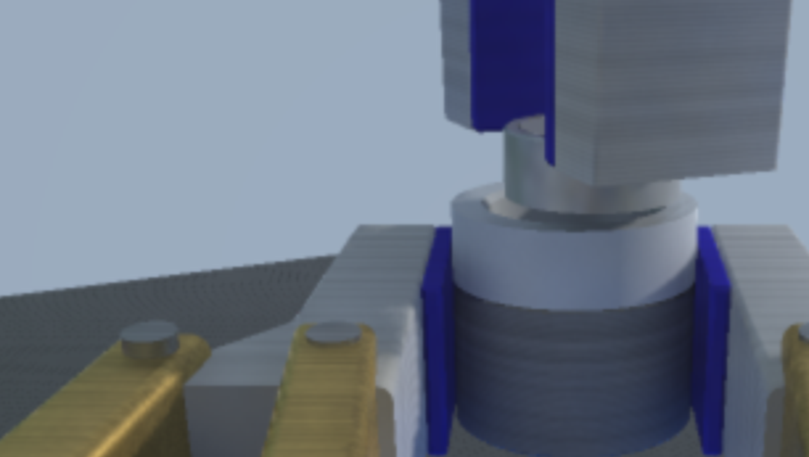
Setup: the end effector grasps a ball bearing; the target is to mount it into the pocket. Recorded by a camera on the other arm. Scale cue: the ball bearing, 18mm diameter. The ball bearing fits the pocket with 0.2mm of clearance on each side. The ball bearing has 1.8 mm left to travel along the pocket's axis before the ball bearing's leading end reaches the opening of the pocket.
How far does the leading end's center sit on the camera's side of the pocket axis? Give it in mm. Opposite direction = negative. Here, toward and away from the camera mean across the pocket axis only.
4

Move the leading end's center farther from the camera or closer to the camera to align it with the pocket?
Farther
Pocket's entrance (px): (574, 201)
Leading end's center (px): (592, 193)
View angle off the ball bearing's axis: 78 degrees
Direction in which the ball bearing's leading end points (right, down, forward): [0.00, 0.95, 0.31]
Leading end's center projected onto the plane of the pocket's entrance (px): (592, 210)
